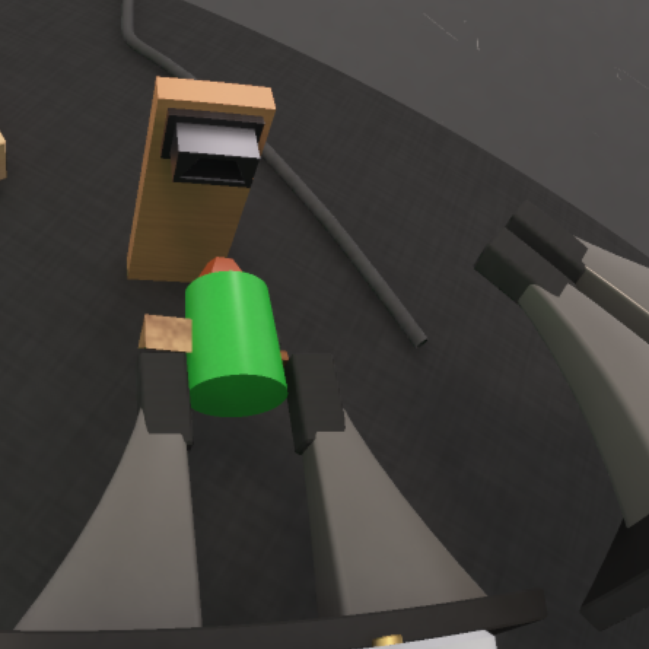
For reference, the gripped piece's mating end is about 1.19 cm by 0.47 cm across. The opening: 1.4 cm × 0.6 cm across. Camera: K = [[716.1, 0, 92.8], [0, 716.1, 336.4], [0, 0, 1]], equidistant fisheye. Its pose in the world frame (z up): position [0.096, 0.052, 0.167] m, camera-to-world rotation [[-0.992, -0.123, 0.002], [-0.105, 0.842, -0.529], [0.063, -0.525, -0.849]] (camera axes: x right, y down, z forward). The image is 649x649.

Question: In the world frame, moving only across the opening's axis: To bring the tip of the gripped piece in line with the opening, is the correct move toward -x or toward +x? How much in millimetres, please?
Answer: 1 mm +x

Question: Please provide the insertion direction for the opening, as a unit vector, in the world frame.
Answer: [0.09, -1.00, 0.00]

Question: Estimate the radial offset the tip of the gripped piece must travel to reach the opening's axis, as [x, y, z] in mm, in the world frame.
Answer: [1.0, 0.1, 7.0]

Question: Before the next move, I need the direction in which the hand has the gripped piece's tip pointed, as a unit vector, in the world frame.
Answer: [0.09, -1.00, 0.00]

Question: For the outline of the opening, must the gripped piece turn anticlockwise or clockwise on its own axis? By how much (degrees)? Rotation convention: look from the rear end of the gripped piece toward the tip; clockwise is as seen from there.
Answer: 5.8° anticlockwise

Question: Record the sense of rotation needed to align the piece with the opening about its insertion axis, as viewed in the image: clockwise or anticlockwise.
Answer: anticlockwise

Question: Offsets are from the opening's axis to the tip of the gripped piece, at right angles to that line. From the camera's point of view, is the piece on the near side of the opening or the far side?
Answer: The far side.

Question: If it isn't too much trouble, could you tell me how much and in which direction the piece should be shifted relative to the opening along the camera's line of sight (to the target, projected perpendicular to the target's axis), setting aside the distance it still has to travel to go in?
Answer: 7 mm toward the camera

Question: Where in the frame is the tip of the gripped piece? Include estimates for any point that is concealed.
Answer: (222, 261)

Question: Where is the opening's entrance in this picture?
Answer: (215, 170)

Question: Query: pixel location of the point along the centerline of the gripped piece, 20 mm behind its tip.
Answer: (231, 342)

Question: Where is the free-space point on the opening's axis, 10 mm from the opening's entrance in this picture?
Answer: (220, 203)

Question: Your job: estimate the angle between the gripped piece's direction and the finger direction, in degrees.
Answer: 2.3

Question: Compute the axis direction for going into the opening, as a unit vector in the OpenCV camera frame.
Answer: [0.01, -0.85, 0.53]

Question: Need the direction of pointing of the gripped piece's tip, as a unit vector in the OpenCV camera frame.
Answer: [0.01, -0.85, 0.53]

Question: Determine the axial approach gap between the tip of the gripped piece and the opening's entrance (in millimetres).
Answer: 20

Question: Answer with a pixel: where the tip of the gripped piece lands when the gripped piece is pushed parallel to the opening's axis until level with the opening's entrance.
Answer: (214, 191)

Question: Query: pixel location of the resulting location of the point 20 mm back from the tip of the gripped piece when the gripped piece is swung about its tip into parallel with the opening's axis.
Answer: (231, 342)
